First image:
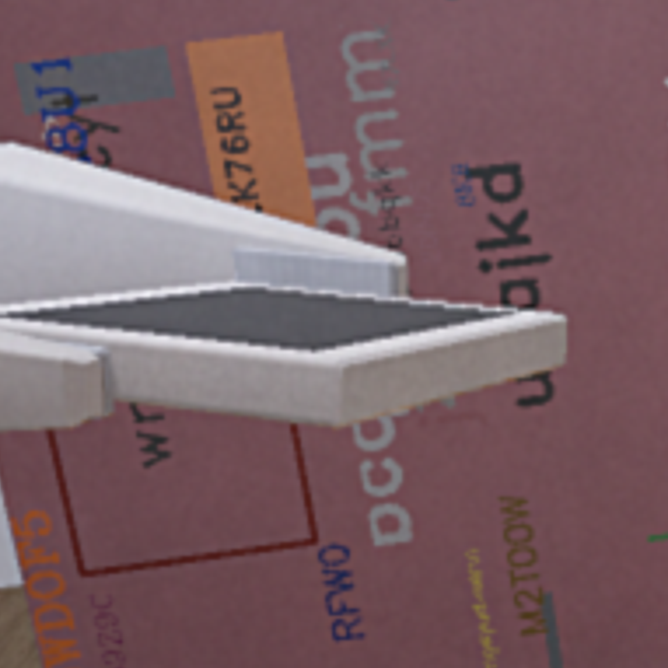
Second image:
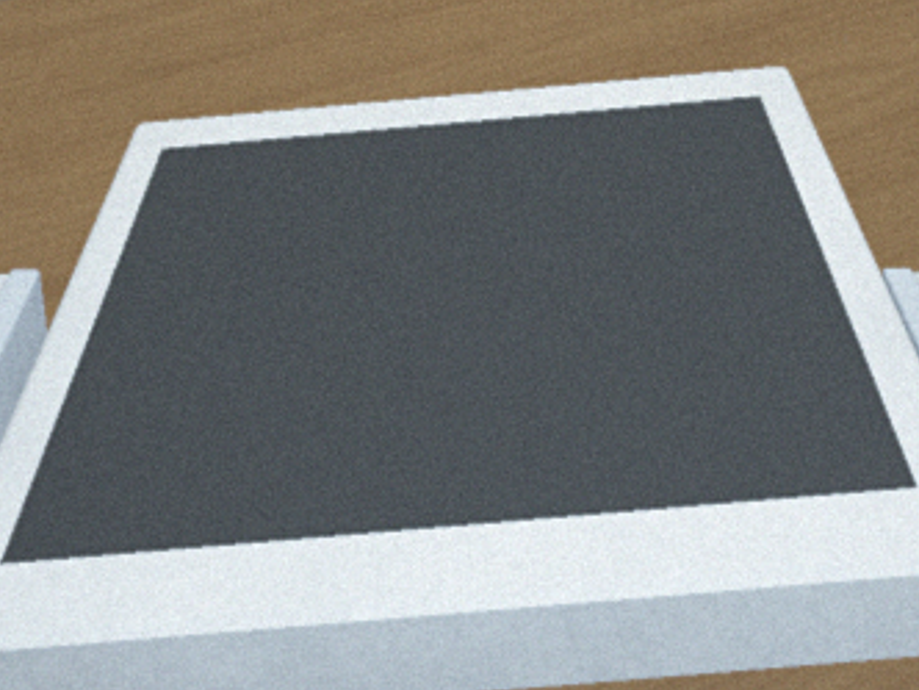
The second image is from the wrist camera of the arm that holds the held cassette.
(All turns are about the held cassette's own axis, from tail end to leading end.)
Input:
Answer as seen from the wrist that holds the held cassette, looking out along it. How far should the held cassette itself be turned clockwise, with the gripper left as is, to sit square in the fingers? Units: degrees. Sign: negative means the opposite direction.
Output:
6
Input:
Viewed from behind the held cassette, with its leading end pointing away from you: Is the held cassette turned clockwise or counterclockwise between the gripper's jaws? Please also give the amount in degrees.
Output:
counterclockwise, 6°
